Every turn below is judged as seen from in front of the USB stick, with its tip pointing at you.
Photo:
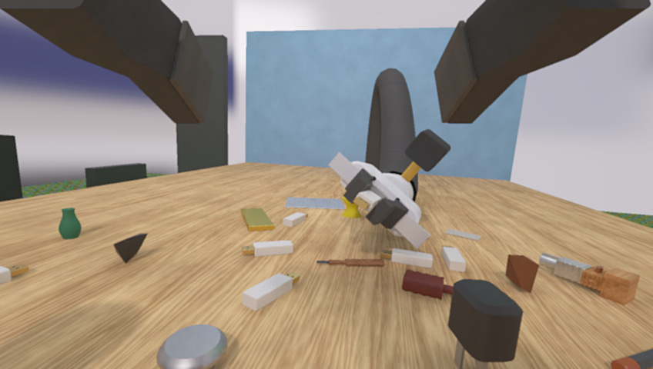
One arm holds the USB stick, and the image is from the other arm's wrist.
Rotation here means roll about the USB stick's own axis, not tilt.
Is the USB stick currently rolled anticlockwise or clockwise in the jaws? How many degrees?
9° anticlockwise
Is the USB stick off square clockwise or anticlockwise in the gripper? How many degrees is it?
9° anticlockwise
